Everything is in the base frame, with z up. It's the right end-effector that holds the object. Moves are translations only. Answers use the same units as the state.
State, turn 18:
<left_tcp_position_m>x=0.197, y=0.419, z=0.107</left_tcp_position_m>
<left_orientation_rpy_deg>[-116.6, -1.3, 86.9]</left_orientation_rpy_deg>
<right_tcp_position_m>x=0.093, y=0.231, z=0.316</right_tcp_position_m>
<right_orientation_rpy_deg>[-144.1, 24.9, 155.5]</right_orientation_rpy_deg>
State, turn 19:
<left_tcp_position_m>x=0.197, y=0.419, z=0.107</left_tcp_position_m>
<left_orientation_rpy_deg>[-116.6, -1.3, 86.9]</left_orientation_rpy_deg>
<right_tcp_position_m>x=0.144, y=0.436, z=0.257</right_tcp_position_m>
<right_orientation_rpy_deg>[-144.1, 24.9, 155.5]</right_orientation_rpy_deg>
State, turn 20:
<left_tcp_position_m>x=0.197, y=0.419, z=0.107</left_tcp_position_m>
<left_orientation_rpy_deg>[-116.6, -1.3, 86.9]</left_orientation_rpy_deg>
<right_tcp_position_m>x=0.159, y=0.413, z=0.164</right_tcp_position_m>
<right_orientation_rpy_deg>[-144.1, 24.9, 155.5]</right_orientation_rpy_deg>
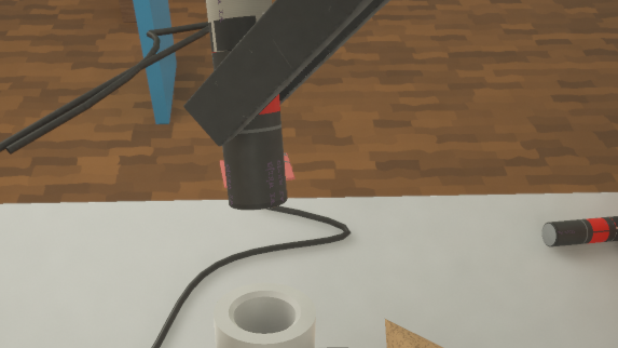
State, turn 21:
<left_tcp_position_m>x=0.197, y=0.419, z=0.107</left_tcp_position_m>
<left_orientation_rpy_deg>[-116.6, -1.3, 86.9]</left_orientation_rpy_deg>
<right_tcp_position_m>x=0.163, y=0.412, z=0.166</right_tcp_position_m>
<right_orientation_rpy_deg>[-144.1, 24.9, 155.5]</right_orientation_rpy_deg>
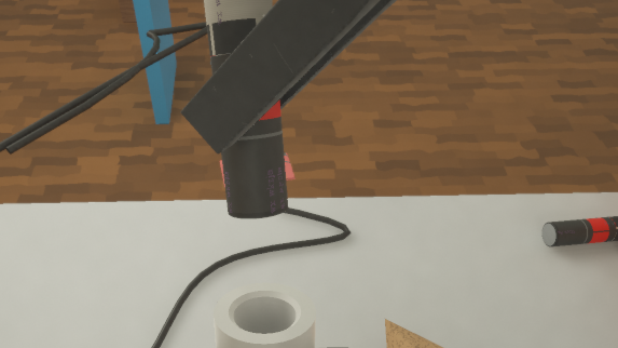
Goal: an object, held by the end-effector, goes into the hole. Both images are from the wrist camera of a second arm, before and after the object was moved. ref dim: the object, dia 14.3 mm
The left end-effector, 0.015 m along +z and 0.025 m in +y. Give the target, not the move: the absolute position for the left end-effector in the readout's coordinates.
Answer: x=0.197, y=0.444, z=0.122

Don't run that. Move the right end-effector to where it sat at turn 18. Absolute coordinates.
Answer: x=0.093, y=0.231, z=0.316

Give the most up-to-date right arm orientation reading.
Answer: [-144.1, 24.9, 155.5]
